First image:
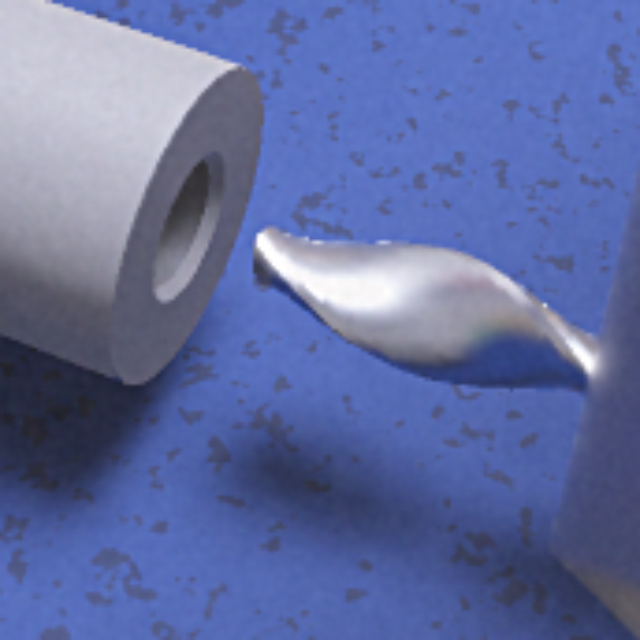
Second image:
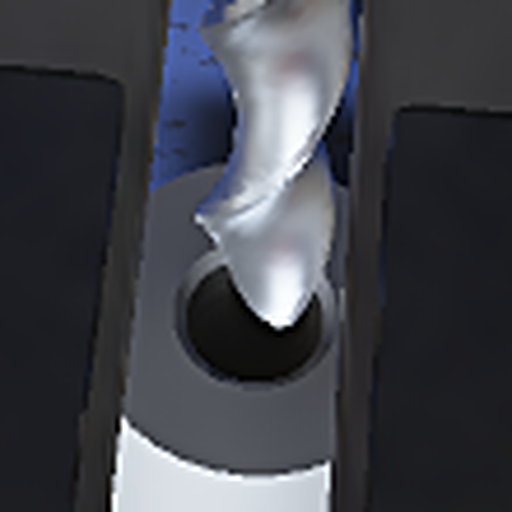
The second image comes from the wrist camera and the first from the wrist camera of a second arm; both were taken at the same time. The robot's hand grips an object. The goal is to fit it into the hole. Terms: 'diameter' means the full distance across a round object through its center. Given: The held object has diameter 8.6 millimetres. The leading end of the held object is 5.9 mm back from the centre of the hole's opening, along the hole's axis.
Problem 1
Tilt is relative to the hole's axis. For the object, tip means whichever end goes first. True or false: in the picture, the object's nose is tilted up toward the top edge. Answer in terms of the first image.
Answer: False

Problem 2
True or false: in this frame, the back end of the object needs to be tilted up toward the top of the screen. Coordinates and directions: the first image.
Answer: False

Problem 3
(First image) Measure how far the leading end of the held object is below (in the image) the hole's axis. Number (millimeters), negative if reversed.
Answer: +0.1
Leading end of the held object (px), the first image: (269, 257)
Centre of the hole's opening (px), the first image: (190, 227)
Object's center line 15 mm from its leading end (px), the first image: (481, 328)
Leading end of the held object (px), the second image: (261, 270)
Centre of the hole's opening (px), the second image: (255, 313)
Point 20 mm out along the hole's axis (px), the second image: (271, 157)
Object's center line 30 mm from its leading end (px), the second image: (275, 22)
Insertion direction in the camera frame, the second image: [-0.05, 0.60, 0.80]
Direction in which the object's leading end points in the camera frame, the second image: [-0.02, 0.58, 0.82]
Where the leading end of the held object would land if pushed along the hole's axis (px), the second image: (256, 313)
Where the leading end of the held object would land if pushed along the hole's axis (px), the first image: (189, 228)
